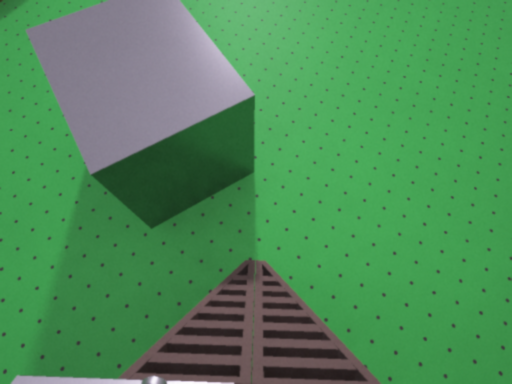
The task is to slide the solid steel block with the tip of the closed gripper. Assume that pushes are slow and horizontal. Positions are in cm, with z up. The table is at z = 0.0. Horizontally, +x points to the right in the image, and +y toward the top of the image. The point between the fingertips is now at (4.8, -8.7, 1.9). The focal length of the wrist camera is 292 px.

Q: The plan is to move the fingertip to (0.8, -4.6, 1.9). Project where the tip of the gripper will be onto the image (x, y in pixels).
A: (160, 168)

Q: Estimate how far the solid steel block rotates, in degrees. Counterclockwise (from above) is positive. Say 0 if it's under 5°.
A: -12

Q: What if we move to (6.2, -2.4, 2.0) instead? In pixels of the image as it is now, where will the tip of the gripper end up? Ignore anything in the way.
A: (284, 124)

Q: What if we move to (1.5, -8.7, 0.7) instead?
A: (172, 273)

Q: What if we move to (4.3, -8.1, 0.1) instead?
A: (241, 260)
